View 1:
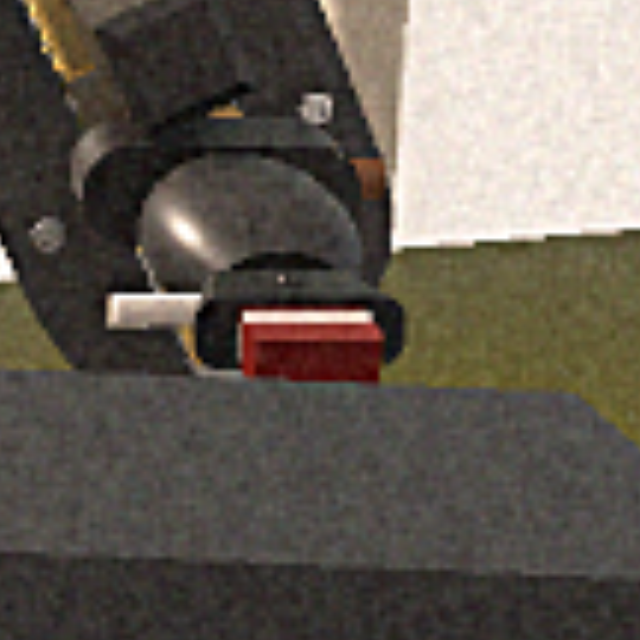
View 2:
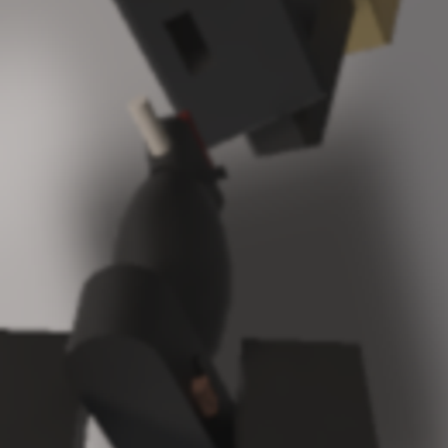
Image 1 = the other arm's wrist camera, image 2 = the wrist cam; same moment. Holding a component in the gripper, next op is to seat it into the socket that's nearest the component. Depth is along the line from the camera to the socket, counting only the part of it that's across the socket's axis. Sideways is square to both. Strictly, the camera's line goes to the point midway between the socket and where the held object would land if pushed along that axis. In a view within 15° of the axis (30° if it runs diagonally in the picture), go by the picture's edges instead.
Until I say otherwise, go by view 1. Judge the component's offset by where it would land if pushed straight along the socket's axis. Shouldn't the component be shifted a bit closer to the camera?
No

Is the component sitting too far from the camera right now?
No

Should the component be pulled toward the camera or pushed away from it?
pushed

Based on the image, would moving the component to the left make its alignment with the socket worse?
No

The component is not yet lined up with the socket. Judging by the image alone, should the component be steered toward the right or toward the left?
Toward the left

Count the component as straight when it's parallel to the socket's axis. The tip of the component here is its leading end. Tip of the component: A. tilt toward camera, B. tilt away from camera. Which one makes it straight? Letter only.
A

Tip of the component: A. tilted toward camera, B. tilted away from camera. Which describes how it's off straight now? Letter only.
B

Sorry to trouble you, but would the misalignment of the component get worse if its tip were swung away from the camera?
Yes
